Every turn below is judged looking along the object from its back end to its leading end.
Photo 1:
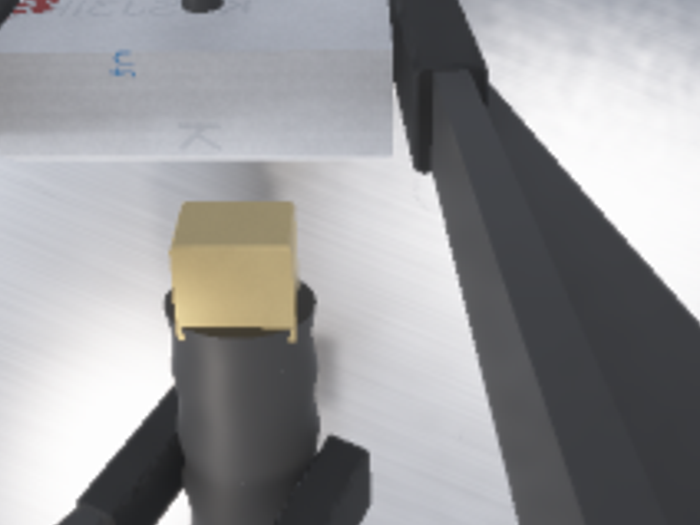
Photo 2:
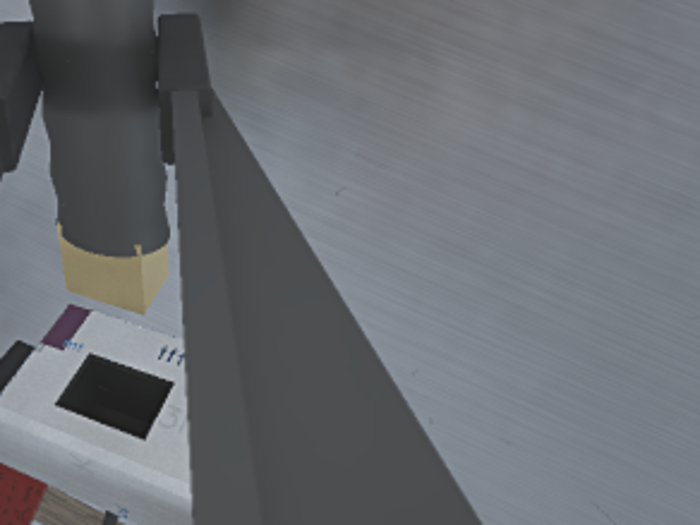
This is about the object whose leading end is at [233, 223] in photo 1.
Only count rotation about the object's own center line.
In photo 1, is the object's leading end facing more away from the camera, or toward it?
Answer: toward
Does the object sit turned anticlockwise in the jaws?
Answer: no
